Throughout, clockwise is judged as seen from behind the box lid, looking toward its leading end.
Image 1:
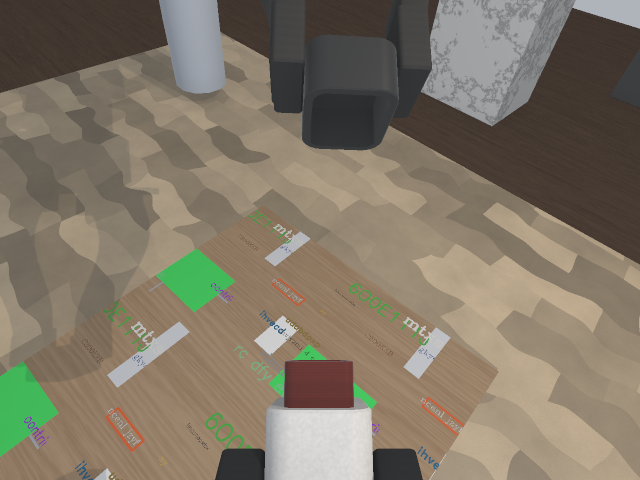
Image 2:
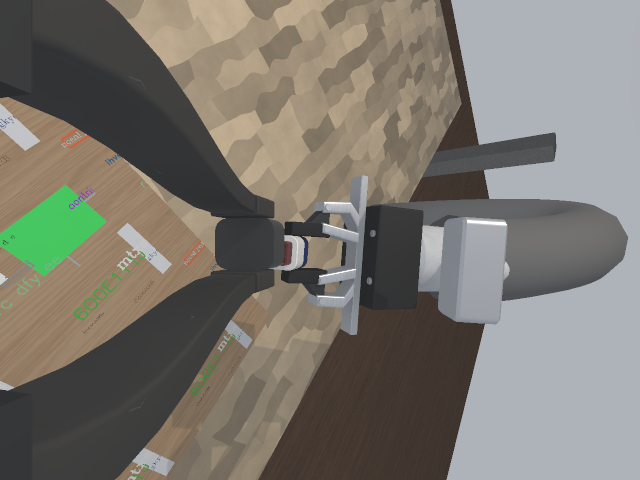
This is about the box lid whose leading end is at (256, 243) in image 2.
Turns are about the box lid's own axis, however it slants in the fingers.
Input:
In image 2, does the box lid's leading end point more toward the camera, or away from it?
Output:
Away
